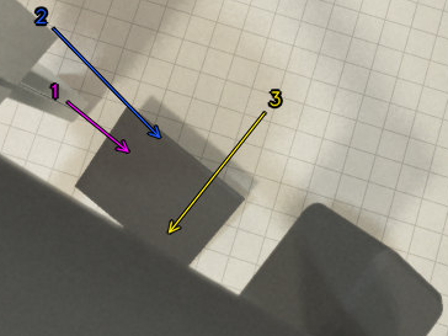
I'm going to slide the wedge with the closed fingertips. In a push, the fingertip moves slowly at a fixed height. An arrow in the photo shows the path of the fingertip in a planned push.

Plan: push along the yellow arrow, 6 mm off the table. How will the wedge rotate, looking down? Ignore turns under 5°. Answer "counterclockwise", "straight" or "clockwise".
clockwise
